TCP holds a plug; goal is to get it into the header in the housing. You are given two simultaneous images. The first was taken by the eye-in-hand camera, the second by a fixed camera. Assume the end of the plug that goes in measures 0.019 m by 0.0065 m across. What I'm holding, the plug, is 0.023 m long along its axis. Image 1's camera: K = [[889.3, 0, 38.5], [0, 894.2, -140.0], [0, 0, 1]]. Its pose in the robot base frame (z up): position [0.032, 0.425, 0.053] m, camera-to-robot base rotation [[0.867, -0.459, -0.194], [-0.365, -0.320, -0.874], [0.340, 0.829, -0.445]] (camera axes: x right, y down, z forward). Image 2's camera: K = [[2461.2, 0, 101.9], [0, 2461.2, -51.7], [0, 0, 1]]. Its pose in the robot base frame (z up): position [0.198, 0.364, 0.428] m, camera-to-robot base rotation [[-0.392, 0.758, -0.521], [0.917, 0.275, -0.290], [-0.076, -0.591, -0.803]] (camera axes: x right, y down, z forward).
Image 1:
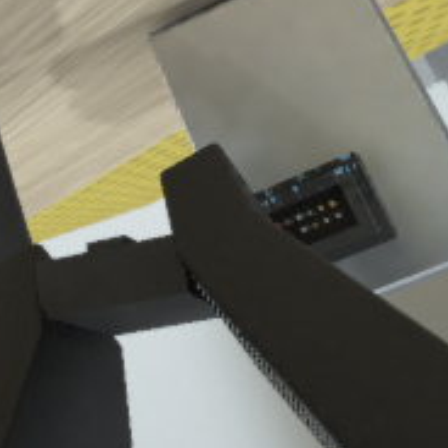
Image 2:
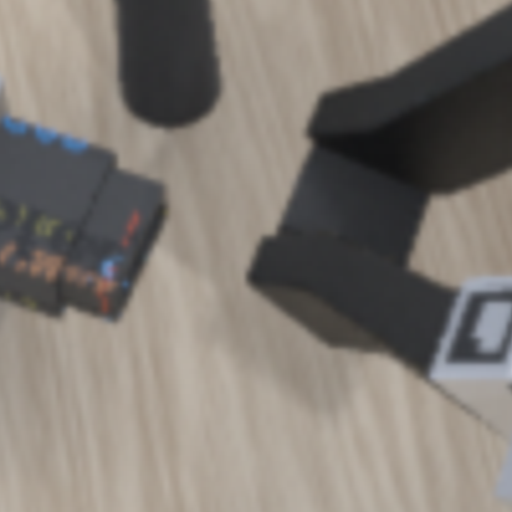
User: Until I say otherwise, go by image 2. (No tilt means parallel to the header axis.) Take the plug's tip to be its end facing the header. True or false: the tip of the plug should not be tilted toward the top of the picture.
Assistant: True
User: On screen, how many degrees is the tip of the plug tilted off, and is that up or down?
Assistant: 5.2°, up
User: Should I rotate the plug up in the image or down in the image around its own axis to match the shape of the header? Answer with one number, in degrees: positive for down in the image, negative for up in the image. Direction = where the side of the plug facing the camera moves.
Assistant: 10.2
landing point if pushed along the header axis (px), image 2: (182, 157)
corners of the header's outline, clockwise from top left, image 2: (161, 199), (164, 218), (122, 309), (119, 290)
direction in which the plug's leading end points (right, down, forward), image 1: [0.46, 0.50, 0.73]
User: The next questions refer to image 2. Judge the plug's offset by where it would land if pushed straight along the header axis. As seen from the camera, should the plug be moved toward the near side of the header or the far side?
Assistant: near
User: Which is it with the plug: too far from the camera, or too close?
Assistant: Too far from the camera, 6.0 mm.
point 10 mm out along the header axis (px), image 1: (287, 228)
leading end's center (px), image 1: (170, 301)
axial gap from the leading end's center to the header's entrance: 0.0207 m
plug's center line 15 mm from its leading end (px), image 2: (371, 227)
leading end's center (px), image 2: (291, 193)
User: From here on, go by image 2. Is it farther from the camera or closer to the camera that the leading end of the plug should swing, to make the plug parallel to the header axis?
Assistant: farther
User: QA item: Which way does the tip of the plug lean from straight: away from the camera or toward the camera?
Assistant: The tip leans 13.2° toward the camera.
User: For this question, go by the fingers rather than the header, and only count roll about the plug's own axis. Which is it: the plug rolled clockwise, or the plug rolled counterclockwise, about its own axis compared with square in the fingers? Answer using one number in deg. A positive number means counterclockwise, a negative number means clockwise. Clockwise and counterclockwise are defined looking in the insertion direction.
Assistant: -15.6
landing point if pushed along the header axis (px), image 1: (199, 287)
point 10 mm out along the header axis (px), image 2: (195, 272)
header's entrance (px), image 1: (294, 226)
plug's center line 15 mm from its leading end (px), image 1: (131, 286)
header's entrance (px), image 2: (142, 254)
